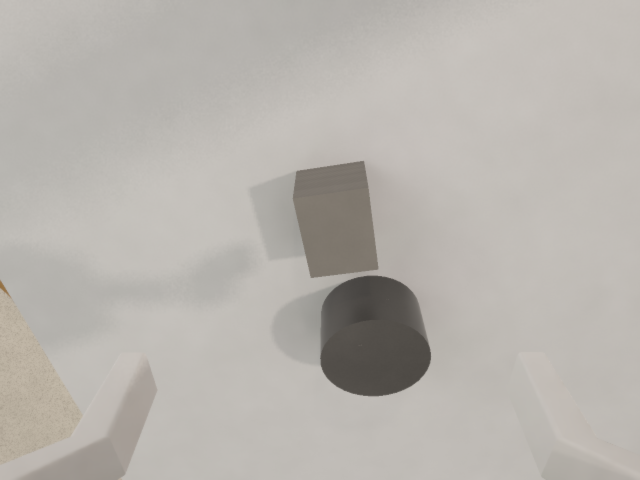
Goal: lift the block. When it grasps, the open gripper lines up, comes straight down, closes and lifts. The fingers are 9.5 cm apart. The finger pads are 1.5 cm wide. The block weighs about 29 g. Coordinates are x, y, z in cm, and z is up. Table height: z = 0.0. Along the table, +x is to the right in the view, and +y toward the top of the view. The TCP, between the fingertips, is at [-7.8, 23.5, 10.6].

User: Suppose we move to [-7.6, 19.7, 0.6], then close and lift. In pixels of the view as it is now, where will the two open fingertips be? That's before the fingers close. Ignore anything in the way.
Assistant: [235, 265] and [429, 264]

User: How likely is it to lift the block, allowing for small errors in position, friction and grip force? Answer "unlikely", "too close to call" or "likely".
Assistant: unlikely
